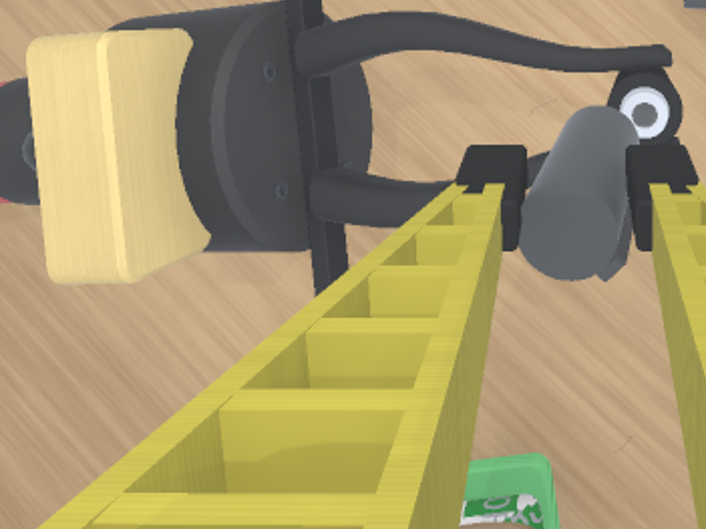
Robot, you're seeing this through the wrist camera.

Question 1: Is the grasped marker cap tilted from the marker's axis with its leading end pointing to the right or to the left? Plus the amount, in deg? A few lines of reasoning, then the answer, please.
Leading end at (599, 143)
30 mm back along its center line: (579, 197)
If it were straight, that would be at (592, 166)
The difference has a component of 13.0 px to the left
At about 5.74 px/mm, that's 13.0 / 5.74 = 2.3 mm
Its back end leans asin(2.3 / 30) = 4° that way, so its leading end points to the right
So: Right, 4°

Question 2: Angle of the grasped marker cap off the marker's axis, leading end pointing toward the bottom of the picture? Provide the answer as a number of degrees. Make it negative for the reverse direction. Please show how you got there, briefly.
Leading end at (599, 143)
30 mm back along its center line: (579, 197)
If it were straight, that would be at (592, 166)
The difference has a component of 32.0 px toward the bottom of the picture
At about 5.72 px/mm, that's 32.0 / 5.72 = 5.6 mm
Its back end leans asin(5.6 / 30) = 11° that way, so its leading end points toward the top of the picture
So: -11

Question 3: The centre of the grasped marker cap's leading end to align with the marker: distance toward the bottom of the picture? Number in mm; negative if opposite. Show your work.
Leading end at (599, 143), marker at (644, 118)
Gap along the axis ≈ 12.5 mm
Pushed straight on, it lands at (602, 135)
Its miss has a component of 18.0 px toward the bottom of the picture
Scale that way ≈ 4.5 px/mm
Offset = 18.0 / 4.5 = 4.0 mm
So: -4.0
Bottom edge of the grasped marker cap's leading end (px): (600, 180)
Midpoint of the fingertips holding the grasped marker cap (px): (576, 165)
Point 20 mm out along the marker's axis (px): (645, 128)
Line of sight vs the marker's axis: 6°
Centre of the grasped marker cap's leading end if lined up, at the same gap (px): (645, 124)
